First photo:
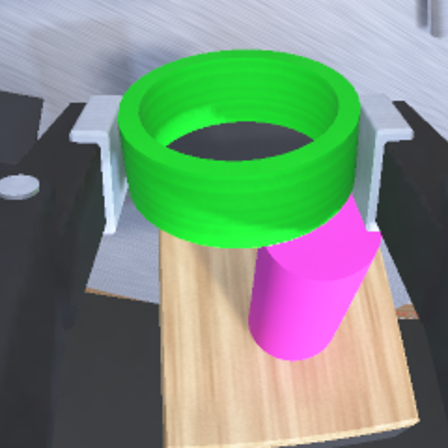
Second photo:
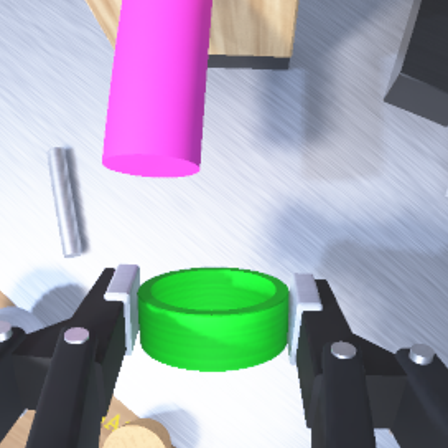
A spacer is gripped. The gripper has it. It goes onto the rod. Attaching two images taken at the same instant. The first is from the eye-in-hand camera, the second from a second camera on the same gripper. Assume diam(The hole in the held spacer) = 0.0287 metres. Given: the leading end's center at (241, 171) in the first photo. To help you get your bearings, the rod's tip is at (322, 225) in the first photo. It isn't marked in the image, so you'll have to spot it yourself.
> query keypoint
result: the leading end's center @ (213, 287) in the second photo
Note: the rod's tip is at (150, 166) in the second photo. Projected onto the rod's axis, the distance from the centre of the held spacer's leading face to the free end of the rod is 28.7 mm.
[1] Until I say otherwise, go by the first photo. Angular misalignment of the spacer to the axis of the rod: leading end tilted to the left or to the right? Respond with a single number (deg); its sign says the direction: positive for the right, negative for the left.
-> 7

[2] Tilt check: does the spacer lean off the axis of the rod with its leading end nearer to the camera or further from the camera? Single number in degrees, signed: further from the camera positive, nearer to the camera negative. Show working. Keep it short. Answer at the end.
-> If it were straight, the spacer would be seen about 34° from end-on
It's seen about 53° from end-on
Its back end leans 53 - 34 = 19° further from the camera, so its leading end points nearer to the camera
Final answer: -19

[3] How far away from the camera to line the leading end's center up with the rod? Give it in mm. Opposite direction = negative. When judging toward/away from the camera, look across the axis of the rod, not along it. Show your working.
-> The first photo: leading end at (241, 171), rod at (322, 225)
The second photo: leading end at (213, 287), rod at (150, 166)
Let g be the gap along the axis, d the offset away from the first photo's camera, and s the offset to the right in the first photo
s ≈ -15.5 mm
In the first photo it looks 4.8 mm out along the axis: 0.5 g + 0.86 d + 0.11 s = 4.8
In the second photo it looks 26.1 mm out along the axis: 0.97 g + 0.23 d - 0.02 s = 26.1
Solving: g = 28.8 mm, d = -9.2 mm
Final answer: 9.2
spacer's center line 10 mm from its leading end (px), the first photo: (239, 116)
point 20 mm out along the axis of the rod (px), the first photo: (337, 170)
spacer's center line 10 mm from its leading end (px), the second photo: (213, 328)
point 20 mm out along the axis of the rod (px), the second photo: (144, 248)
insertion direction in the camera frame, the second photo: [0.05, -1.00, 0.07]
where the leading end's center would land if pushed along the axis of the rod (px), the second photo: (220, 164)
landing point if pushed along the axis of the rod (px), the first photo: (236, 252)
